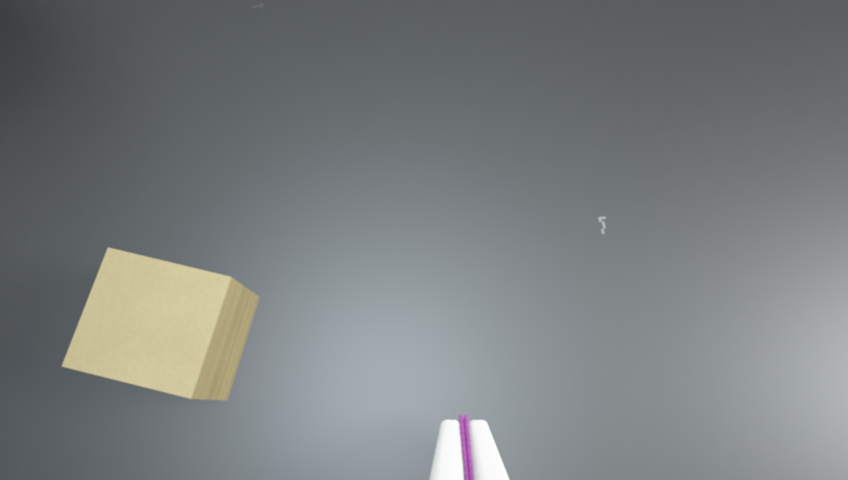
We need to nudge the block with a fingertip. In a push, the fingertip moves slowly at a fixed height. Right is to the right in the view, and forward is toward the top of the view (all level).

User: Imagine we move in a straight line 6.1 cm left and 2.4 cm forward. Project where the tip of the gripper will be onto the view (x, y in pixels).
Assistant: (195, 335)

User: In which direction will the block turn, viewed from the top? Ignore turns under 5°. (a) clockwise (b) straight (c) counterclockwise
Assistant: b
